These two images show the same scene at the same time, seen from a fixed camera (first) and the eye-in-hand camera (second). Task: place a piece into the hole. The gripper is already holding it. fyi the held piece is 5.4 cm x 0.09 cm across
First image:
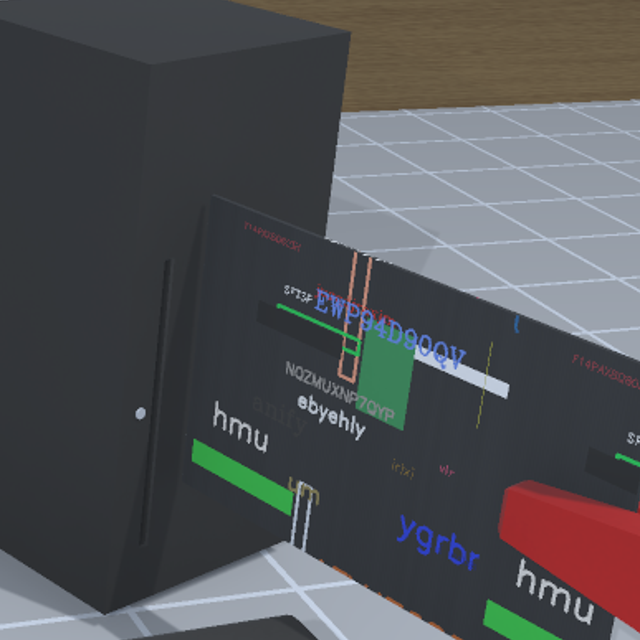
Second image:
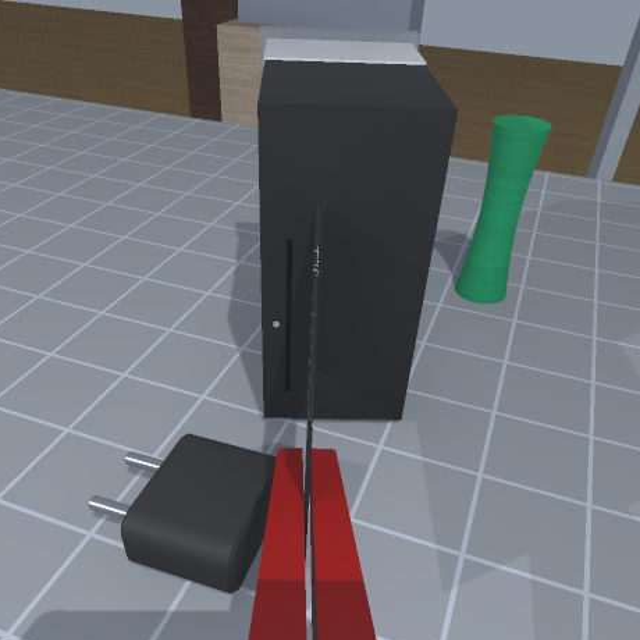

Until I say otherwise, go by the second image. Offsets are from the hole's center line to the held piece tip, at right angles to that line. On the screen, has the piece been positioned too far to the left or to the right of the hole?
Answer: It has been positioned too far to the right.
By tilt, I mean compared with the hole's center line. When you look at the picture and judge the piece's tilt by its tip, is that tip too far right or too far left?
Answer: The tip is too far right.
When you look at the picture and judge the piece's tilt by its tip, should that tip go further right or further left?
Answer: The tip should go further left.
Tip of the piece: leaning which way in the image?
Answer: Right
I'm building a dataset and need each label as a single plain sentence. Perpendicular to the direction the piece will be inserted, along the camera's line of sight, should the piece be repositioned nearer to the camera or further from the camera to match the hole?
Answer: It should be repositioned further from the camera.
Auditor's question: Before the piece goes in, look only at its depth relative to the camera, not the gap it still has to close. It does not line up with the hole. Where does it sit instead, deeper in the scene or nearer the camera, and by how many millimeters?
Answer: Nearer the camera, 11 mm
